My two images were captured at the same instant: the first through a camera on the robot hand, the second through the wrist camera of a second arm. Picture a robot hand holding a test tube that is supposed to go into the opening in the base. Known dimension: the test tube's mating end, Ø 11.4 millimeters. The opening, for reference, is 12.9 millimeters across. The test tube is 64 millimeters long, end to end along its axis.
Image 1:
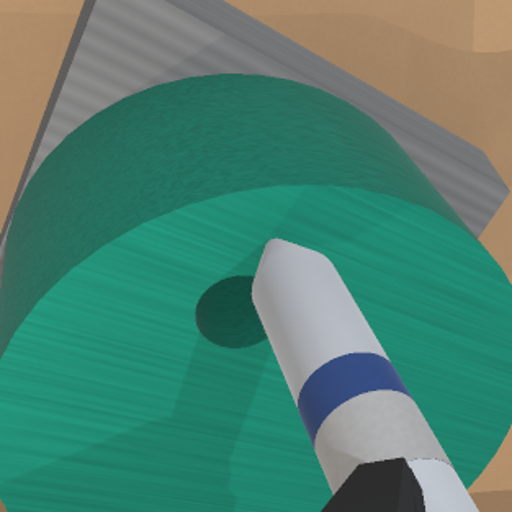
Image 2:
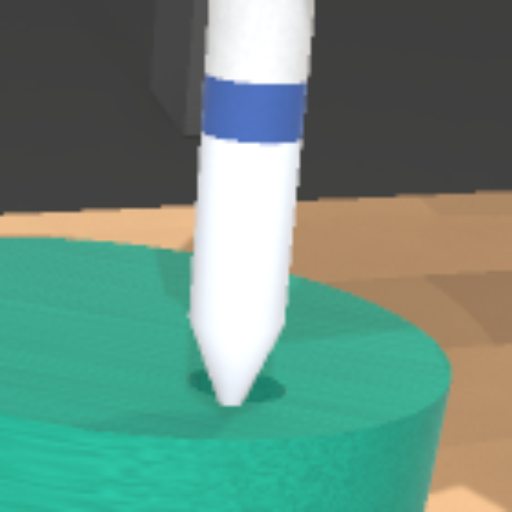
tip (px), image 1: (275, 247)
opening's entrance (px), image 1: (240, 313)
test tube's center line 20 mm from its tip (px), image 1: (317, 331)
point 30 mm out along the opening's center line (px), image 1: (283, 454)
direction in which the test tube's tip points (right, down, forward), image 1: [-0.38, -0.61, 0.69]
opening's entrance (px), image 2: (236, 384)
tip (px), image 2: (230, 402)
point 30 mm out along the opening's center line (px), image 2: (269, 145)
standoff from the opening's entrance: 1.6 mm
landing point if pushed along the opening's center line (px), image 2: (228, 415)
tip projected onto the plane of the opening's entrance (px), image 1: (272, 241)
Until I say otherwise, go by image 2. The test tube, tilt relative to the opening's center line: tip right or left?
right
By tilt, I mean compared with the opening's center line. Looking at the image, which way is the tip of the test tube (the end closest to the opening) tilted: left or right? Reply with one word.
right
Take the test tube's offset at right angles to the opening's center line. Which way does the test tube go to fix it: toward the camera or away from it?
Away from the camera, 12.5 mm.
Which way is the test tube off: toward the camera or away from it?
Toward the camera, 12.5 mm.
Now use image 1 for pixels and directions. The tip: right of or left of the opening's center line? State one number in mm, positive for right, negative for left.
7.7
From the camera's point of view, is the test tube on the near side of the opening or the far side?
The near side.
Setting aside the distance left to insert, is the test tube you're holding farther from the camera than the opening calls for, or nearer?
Nearer
